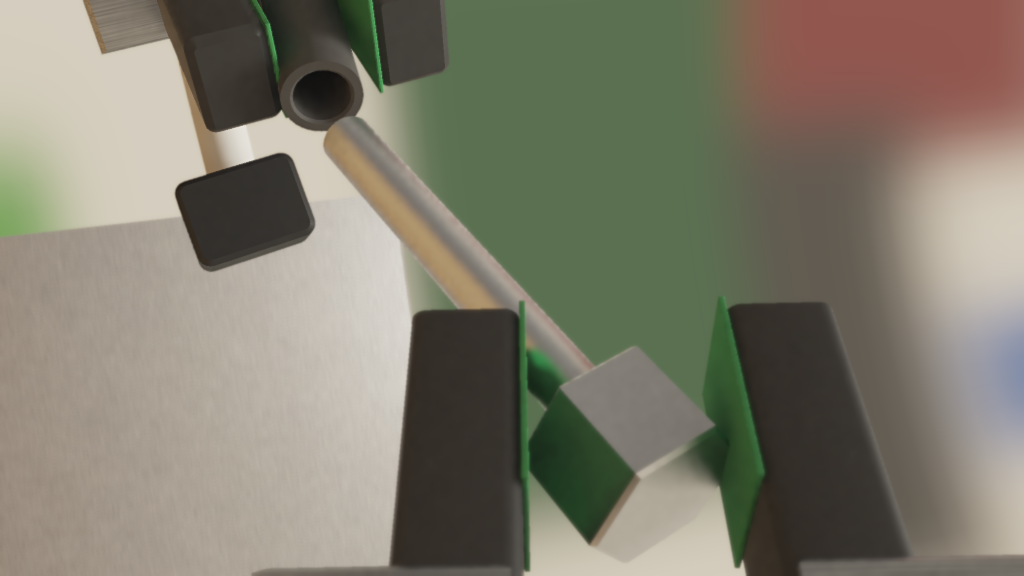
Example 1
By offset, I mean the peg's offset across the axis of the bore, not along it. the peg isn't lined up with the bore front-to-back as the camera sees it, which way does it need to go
forward, toward the camera

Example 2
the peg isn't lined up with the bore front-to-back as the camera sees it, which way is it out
back, away from the camera

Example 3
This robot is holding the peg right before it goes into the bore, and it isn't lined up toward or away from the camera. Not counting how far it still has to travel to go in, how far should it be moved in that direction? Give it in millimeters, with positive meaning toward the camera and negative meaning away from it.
+2.0 mm

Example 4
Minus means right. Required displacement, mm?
1.9 mm

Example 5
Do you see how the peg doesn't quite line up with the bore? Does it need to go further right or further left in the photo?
It needs to go further left.

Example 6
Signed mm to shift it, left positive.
1.9 mm

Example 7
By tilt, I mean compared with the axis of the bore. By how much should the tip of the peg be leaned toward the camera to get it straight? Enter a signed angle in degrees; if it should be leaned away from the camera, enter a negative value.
-3°

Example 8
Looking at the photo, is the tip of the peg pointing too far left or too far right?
It's pointing too far left.

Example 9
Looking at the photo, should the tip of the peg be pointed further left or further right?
It should be pointed further right.

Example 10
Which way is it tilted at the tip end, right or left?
left
